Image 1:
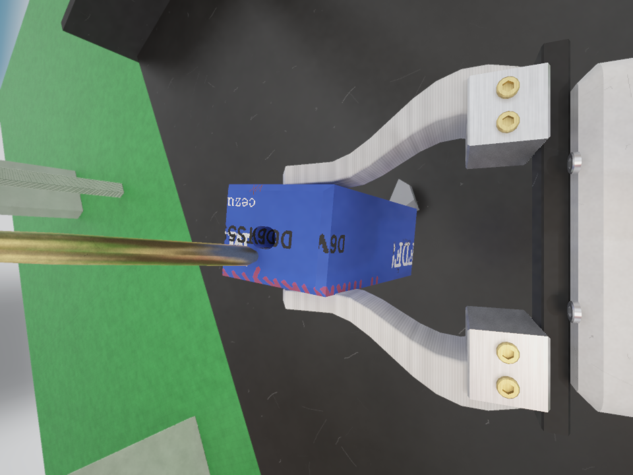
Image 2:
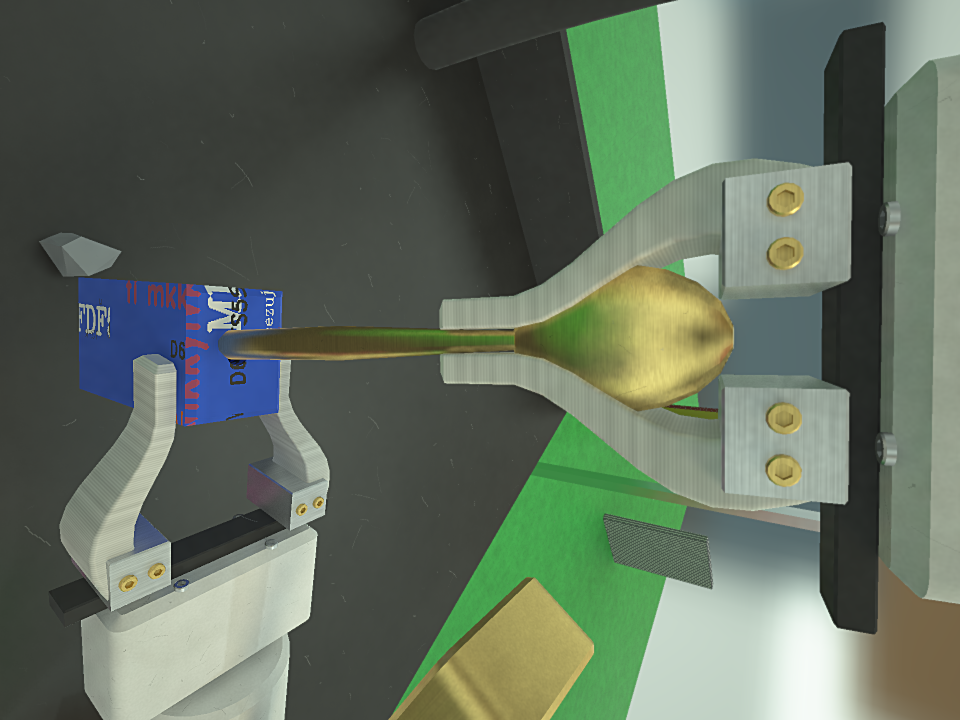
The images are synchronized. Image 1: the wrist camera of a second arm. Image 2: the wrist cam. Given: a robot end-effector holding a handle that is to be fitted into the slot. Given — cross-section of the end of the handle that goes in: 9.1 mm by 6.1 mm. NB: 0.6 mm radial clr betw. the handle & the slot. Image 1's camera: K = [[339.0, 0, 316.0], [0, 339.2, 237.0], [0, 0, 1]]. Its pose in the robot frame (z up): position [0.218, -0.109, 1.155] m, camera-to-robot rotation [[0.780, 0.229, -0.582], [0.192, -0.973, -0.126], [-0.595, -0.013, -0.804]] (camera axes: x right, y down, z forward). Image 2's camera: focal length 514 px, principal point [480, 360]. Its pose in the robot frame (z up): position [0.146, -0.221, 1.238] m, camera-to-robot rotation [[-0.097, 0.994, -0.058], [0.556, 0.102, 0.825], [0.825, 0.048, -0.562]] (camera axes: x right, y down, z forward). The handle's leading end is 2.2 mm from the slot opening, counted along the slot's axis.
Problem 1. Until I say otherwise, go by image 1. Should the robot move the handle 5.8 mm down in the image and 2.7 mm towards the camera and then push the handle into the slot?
Not yet. That move goes the wrong way. Tilt the handle's tail end 3° down in the image and 6° towards the camera, pivoting on its leading end. Move the handle 5.8 mm up in the image and 2.7 mm towards the camera. Then slide it straight in.
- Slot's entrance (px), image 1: [263, 237]
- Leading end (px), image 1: [252, 255]
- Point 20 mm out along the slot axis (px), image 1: [214, 236]
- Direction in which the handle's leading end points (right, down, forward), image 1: [0.62, 0.07, 0.78]
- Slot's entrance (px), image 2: [237, 350]
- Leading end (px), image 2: [223, 344]
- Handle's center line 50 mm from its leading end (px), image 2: [336, 343]
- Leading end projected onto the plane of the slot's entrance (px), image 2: [219, 344]
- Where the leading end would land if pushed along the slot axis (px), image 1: [257, 255]

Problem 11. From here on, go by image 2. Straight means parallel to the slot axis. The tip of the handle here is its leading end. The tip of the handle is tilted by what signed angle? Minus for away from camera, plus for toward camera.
+2°

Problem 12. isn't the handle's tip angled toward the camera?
yes

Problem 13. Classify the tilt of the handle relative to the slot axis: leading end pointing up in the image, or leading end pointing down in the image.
Down

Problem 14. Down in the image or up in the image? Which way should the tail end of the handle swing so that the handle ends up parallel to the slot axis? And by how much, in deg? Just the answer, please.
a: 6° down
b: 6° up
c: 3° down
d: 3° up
a
